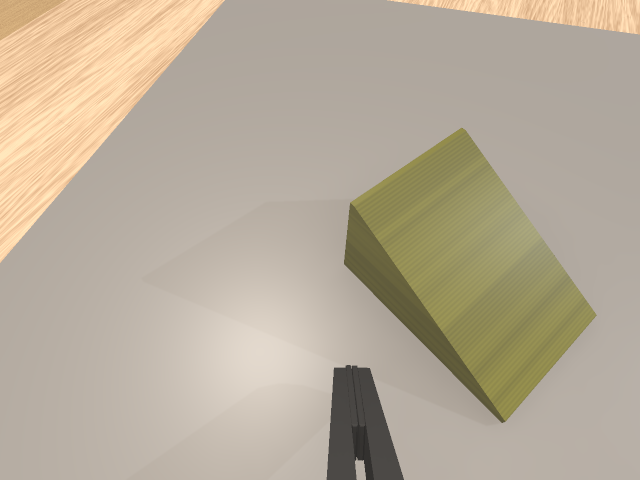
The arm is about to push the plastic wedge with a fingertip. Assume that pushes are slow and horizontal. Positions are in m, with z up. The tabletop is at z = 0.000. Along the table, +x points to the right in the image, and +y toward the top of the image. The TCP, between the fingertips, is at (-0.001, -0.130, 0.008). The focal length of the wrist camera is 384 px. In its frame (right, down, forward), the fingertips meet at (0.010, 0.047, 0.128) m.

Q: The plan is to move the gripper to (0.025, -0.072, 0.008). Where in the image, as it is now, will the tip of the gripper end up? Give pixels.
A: (405, 236)

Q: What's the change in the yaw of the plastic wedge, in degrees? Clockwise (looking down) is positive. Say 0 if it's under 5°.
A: 31

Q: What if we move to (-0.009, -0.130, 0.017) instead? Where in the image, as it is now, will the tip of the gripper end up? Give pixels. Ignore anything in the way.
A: (325, 372)
